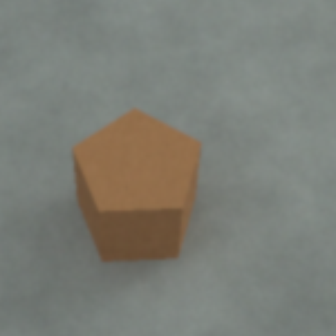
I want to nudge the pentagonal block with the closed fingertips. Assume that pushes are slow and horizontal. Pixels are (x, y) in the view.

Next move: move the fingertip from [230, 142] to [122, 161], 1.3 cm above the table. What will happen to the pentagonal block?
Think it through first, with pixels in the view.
In the view, it goes mostly left.
The center of mass is at [137, 190]. Projected to the push's height, it's at [137, 199].
The push's line passes above the center of mass.
Pushing left, above the center of mass, turns it counterclockwise.
Answer: It slides, and turns counterclockwise by about 25° (seen from above).
